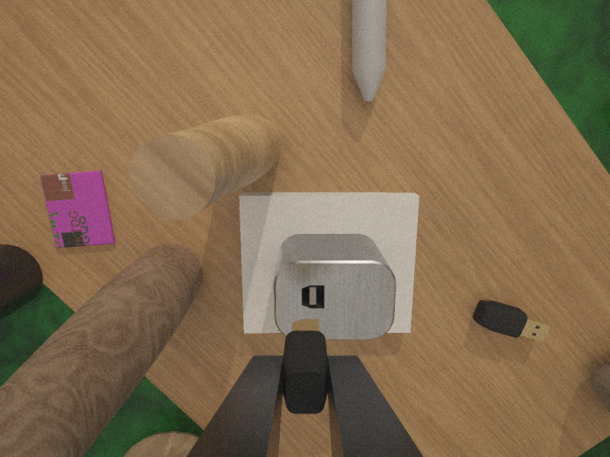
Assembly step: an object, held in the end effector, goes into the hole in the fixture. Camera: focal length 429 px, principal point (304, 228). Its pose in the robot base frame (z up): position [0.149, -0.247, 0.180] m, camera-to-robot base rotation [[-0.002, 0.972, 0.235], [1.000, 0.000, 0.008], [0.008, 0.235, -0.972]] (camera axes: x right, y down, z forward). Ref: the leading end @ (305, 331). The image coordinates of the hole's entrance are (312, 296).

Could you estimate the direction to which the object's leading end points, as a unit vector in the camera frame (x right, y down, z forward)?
[0.00, -0.18, 0.98]
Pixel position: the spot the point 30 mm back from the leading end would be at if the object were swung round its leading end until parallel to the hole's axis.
(306, 398)
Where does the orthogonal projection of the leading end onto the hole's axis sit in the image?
(315, 331)
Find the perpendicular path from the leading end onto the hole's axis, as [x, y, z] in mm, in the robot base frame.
[-0.1, 2.8, 0.0]
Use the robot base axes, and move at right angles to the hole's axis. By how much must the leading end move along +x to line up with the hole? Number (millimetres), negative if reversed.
0
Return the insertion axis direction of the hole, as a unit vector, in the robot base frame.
[0.00, 0.00, -1.00]
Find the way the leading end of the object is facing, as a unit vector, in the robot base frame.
[0.06, 0.01, -1.00]
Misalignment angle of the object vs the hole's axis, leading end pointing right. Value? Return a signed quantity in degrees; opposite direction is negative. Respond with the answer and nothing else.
0.4
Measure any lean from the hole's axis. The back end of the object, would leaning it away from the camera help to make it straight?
Yes
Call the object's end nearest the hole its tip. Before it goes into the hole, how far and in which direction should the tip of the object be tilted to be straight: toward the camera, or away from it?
3.3° toward the camera
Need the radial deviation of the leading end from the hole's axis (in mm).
3 mm
